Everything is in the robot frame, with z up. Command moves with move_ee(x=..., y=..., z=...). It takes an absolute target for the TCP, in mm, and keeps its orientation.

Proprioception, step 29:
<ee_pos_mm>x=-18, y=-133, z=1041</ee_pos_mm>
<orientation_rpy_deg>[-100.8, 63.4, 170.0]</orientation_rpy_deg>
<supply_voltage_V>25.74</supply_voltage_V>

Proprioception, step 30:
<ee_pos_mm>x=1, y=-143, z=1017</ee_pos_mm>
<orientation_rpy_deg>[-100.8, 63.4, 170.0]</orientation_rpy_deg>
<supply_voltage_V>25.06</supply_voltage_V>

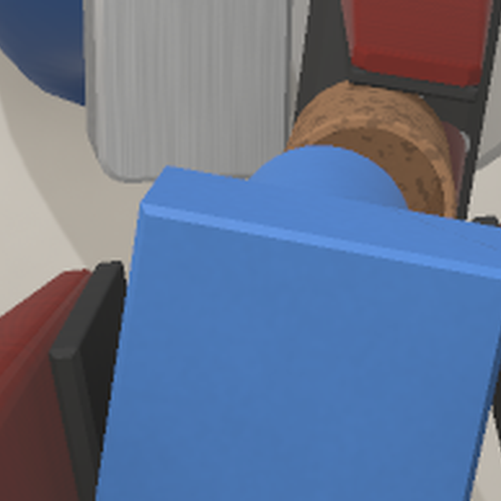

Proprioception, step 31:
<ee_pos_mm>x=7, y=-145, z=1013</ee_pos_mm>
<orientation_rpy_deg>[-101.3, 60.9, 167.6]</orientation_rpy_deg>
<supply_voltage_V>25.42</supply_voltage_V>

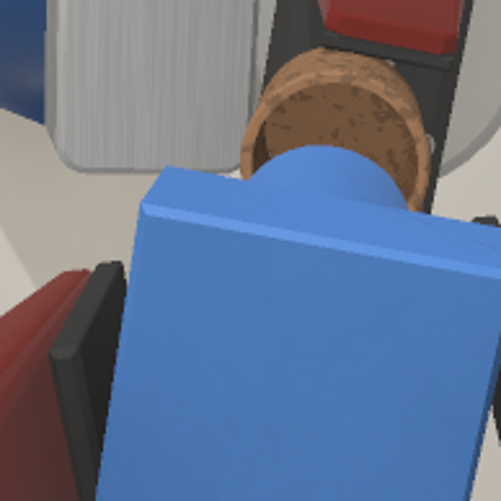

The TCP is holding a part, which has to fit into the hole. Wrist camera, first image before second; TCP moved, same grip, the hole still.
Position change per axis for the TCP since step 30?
x=6, y=-2, z=-4
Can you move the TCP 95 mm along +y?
move_ee(x=7, y=-50, z=1013)
